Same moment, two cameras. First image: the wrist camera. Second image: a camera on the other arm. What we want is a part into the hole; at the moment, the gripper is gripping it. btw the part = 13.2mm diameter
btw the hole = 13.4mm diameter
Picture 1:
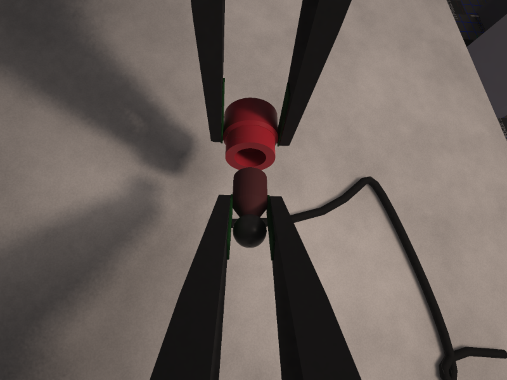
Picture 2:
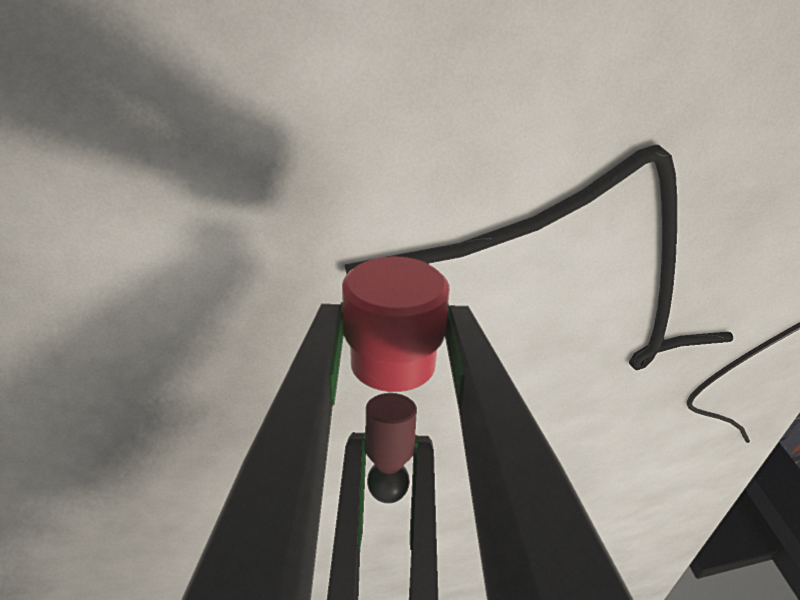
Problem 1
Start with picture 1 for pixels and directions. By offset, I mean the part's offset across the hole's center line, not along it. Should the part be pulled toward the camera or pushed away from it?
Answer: pushed

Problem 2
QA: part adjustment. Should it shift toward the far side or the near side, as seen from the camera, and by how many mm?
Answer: Far side, 3.2 mm

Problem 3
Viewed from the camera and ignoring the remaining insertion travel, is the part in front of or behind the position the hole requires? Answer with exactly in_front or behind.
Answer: in_front

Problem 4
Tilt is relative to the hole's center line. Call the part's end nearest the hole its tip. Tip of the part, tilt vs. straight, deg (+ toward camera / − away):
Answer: -10°

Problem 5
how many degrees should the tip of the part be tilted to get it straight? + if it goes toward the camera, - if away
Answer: +10°
